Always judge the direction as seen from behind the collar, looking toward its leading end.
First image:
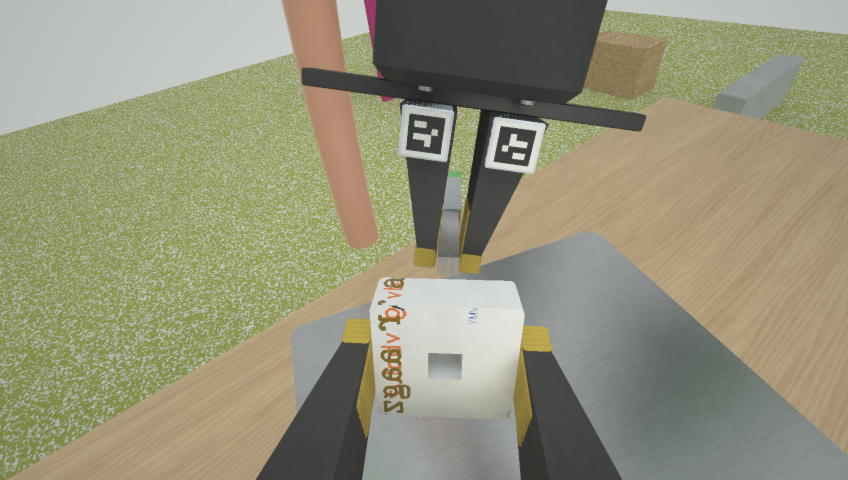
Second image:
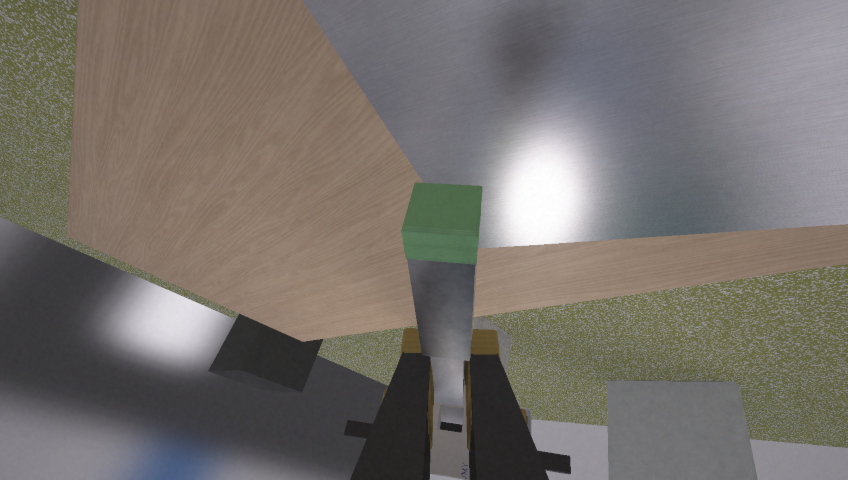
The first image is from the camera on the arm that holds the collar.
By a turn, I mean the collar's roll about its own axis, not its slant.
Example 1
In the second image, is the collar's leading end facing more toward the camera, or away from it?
toward
